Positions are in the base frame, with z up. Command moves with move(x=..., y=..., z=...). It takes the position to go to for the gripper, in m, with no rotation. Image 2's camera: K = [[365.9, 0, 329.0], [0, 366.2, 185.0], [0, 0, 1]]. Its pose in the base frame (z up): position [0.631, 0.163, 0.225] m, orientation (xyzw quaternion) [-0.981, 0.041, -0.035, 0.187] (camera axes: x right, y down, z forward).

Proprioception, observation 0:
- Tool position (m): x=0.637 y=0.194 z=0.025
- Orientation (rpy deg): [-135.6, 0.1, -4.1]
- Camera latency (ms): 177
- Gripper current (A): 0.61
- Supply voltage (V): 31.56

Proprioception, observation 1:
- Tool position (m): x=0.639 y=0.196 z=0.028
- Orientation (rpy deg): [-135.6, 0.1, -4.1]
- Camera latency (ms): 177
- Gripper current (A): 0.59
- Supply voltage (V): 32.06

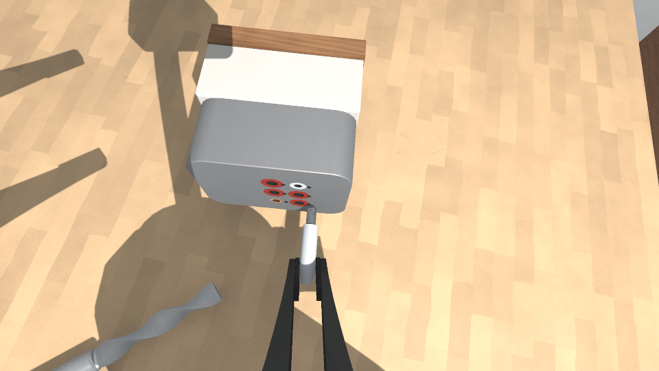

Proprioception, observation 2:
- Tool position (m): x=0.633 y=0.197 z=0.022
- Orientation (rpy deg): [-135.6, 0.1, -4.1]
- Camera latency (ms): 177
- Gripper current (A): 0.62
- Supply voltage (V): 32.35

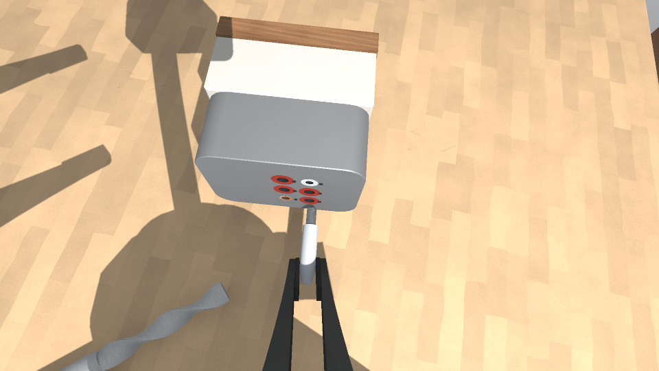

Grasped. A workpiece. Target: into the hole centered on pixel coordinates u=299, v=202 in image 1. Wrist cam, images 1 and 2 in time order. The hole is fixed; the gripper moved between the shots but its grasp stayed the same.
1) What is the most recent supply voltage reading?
32.35 V

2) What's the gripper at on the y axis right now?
0.197

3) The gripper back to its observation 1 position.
move(x=0.639, y=0.196, z=0.028)
